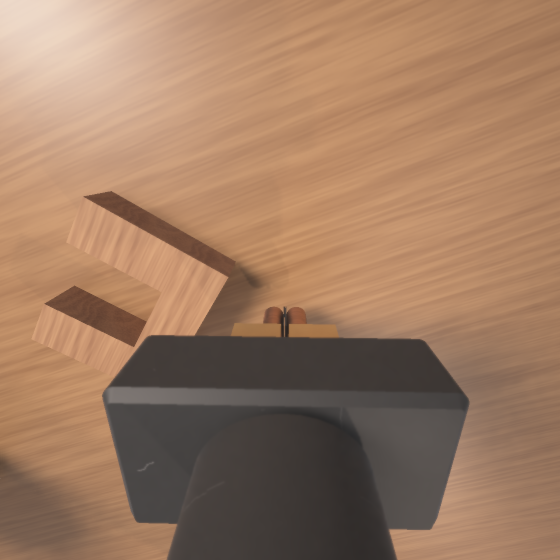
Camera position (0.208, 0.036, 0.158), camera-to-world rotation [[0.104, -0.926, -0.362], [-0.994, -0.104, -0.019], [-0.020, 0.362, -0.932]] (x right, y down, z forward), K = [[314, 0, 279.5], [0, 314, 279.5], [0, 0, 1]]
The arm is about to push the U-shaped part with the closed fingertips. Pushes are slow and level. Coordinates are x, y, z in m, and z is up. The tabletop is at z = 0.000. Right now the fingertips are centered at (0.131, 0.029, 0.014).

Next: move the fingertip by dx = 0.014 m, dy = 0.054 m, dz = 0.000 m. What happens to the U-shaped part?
It slides, and turns counterclockwise by about 20° (seen from above).

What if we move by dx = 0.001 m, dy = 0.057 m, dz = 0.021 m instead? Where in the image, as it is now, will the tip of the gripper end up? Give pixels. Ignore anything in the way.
(159, 324)

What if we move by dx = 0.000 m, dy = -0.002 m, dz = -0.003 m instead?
(289, 316)

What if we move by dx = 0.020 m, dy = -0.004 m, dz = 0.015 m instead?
(298, 294)
